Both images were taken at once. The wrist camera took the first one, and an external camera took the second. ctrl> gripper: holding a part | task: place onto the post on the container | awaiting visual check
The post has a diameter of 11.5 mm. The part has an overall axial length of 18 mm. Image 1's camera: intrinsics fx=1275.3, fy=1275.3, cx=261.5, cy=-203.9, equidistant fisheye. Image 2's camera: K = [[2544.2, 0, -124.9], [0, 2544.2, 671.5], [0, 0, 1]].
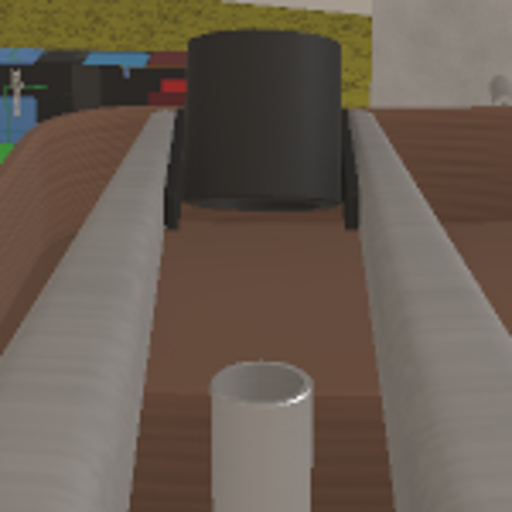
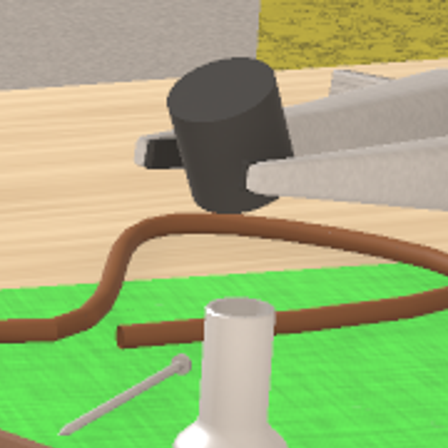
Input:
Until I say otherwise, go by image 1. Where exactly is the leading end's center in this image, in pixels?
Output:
(261, 205)

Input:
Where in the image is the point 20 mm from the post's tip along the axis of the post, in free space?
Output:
(261, 221)

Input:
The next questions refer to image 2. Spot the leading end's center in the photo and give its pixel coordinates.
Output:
(244, 182)

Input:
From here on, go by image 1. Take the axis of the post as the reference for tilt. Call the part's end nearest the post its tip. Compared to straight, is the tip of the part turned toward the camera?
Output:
Yes

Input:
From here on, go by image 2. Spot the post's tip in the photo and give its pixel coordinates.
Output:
(240, 307)

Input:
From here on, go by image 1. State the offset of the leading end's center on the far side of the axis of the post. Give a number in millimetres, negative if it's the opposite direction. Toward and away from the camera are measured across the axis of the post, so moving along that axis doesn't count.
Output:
1.4

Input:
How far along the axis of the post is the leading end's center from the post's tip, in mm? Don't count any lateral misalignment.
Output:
21.4 mm

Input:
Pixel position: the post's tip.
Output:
(261, 382)

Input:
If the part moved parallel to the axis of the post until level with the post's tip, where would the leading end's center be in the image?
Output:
(261, 376)

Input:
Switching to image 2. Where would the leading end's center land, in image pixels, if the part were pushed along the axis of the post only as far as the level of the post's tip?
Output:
(235, 309)

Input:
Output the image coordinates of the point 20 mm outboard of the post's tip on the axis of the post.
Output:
(248, 189)

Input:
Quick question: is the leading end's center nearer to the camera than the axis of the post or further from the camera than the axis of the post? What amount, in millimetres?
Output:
Nearer, 1.1 mm

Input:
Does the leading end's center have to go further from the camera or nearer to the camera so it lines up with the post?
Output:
Further

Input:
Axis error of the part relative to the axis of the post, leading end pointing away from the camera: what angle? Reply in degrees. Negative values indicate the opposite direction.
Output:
20.0
